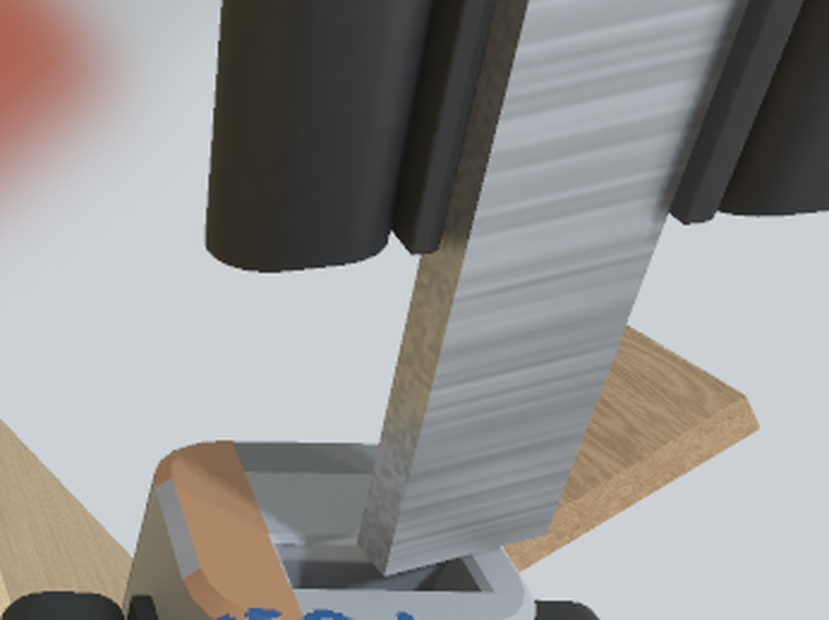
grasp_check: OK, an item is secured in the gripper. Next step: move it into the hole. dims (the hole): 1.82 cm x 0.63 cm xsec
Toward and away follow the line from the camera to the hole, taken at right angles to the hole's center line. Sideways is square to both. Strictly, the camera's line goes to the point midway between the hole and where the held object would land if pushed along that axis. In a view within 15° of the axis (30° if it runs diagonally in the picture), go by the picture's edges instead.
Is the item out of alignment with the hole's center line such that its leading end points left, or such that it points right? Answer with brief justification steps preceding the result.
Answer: Leading end at (449, 540)
30 mm back along its center line: (531, 267)
If it were straight, that would be at (590, 264)
The difference has a component of 52.0 px left
At about 14.49 px/mm, that's 52.0 / 14.49 = 3.6 mm
Its back end leans asin(3.6 / 30) = 7° that way, so its leading end points right
So: Right

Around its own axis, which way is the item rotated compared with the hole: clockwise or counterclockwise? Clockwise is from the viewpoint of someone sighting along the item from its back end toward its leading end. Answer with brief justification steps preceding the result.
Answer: Across its leading end, its midline runs from (369, 561) to (529, 520)
Matched to the hole, that would run from (361, 548) to (539, 533)
So it's rolled about 12° counterclockwise
So: Counterclockwise

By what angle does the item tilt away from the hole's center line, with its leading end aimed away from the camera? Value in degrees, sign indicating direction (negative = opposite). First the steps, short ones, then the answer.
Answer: If it were straight, the item would be seen about 53° from end-on
It's seen about 48° from end-on
Its back end leans 53 - 48 = 5° towards the camera, so its leading end points away from the camera
So: 5

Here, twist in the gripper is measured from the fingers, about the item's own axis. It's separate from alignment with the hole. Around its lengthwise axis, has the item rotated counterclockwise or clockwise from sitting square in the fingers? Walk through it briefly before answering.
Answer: Across its leading end, its midline runs from (369, 561) to (529, 520)
Square in the fingers, that would run from (361, 548) to (539, 533)
So it's rolled about 12° counterclockwise
So: Counterclockwise

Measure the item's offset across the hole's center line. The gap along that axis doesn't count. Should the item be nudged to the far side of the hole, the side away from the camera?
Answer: No

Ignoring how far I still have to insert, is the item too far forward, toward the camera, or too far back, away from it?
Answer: It's too far back.

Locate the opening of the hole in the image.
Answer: (378, 562)

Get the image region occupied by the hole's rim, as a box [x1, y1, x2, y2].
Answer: [276, 538, 484, 587]

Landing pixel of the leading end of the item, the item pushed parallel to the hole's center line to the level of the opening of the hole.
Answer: (440, 559)

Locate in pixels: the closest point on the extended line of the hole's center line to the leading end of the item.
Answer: (386, 543)
